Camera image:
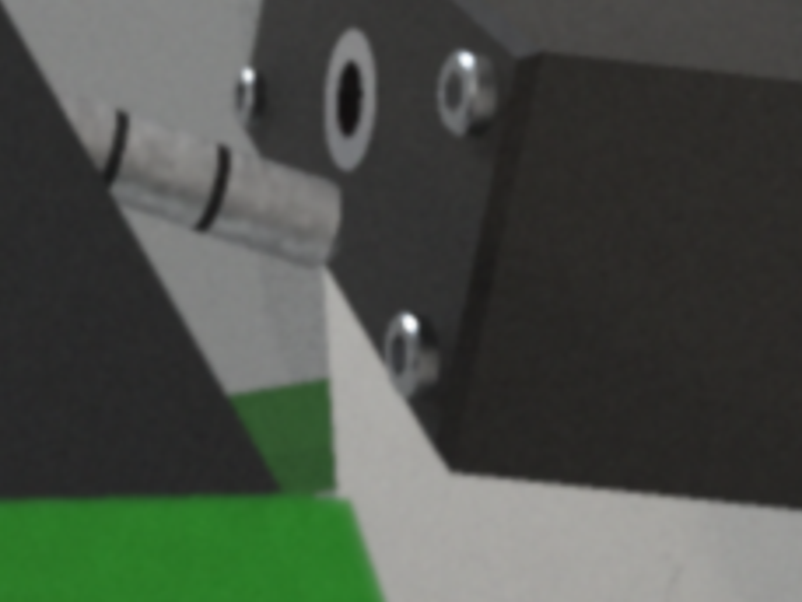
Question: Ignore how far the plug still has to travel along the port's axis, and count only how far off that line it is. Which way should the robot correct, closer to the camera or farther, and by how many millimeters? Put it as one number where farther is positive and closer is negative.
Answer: +20 mm
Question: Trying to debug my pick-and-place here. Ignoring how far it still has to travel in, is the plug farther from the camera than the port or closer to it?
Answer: Closer
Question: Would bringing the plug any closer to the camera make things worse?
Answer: Yes
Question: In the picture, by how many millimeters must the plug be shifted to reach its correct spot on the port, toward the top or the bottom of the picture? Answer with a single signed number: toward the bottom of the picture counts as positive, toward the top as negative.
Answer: -10 mm
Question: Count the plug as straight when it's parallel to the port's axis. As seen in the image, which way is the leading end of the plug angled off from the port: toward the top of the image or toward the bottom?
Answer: bottom
